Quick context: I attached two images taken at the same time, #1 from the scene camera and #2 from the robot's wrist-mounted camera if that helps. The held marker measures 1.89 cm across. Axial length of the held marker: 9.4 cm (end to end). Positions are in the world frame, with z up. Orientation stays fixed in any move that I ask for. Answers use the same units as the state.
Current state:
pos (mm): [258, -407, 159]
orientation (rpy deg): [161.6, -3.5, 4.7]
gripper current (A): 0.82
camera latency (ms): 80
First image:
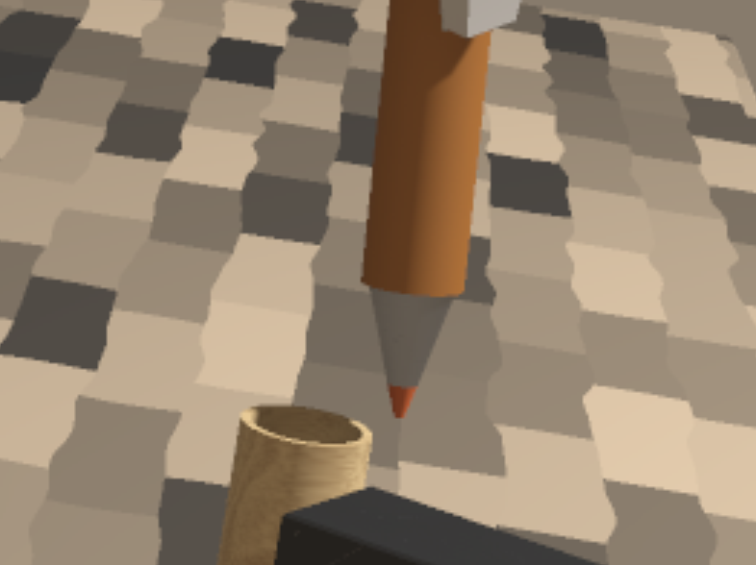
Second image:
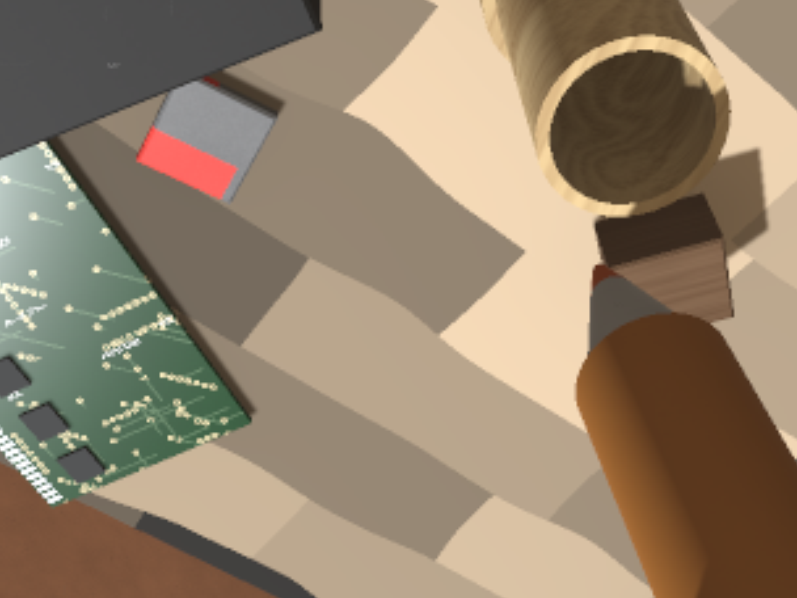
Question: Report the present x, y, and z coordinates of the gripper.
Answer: [258, -407, 159]

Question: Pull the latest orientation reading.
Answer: [161.6, -3.5, 4.7]

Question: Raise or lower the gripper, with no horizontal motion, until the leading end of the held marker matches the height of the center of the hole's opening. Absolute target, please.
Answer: [258, -407, 157]

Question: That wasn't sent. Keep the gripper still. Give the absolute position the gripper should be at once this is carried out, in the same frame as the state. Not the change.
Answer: [258, -407, 159]
